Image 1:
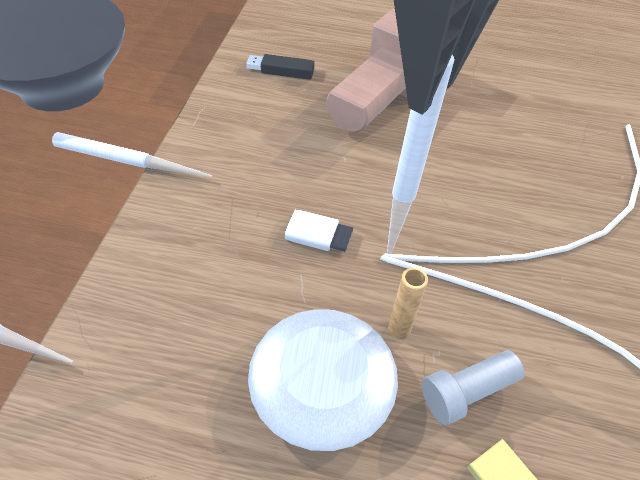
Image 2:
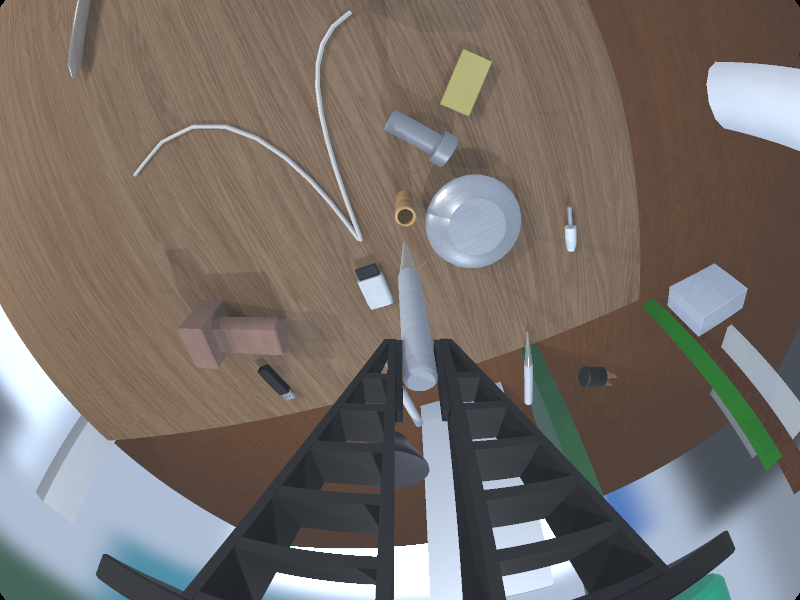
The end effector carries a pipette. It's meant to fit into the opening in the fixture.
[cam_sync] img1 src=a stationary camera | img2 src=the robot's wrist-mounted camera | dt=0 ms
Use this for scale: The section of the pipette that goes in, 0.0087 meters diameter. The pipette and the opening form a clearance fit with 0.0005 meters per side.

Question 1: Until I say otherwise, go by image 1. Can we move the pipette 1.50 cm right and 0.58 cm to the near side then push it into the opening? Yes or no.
No. Swing the pipette's rear end 2° to the far side, pivoting on its tip. Then make that move, and guide it straight in.
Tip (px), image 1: (388, 256)
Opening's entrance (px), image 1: (415, 277)
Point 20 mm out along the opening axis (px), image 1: (422, 253)
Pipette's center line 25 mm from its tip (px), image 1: (396, 225)
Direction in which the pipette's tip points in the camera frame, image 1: [-0.04, 0.58, 0.81]
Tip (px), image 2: (404, 243)
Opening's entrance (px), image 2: (405, 216)
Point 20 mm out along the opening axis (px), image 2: (406, 227)
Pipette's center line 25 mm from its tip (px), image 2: (406, 259)
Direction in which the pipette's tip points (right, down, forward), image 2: [-0.03, -0.50, 0.86]
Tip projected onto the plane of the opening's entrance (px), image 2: (404, 241)
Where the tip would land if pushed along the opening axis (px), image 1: (387, 260)
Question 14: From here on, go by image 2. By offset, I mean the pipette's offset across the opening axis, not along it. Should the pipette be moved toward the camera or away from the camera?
toward the camera
